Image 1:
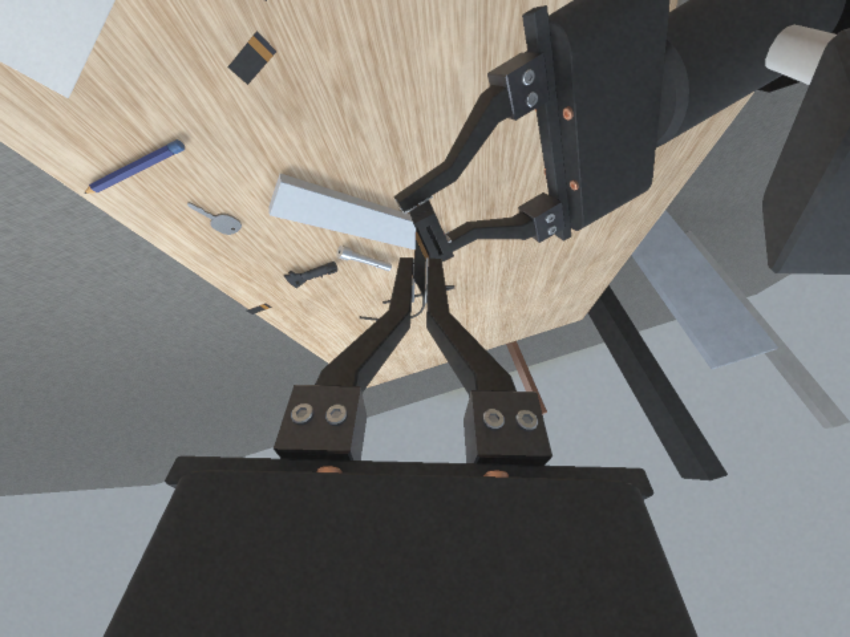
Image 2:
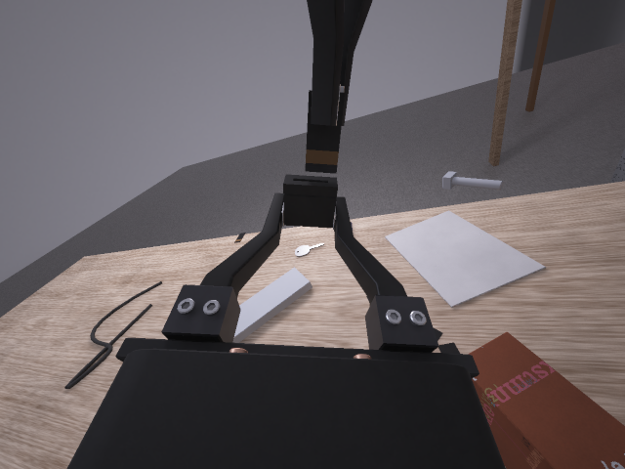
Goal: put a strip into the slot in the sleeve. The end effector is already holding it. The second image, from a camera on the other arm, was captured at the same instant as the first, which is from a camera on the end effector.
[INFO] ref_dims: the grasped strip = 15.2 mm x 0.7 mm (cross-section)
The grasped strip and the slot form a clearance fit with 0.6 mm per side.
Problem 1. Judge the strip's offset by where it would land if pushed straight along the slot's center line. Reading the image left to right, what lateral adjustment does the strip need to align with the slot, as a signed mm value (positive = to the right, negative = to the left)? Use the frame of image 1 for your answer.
+5.0 mm

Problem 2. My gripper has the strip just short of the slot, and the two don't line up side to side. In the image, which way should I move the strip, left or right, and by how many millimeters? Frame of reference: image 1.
Right, 5.0 mm

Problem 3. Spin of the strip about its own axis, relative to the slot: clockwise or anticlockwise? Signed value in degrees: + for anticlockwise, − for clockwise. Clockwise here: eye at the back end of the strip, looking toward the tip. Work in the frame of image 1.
-2

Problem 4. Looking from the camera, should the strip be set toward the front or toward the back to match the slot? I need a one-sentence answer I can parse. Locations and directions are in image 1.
It should be set toward the back.

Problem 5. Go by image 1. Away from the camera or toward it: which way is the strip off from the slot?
toward

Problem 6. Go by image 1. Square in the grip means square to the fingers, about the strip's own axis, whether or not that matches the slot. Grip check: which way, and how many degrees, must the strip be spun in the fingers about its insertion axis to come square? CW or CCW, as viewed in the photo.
CW 23°

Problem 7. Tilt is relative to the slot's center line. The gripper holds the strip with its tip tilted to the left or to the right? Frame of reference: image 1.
The tip is tilted to the right.
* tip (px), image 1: (422, 240)
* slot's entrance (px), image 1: (435, 241)
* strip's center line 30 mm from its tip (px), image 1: (421, 286)
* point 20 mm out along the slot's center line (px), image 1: (444, 265)
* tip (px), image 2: (320, 172)
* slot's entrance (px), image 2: (311, 180)
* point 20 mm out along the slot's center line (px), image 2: (313, 136)
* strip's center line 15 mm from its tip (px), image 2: (323, 139)
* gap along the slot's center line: 2.4 mm
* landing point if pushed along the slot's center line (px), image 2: (320, 177)
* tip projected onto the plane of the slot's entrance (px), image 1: (421, 238)
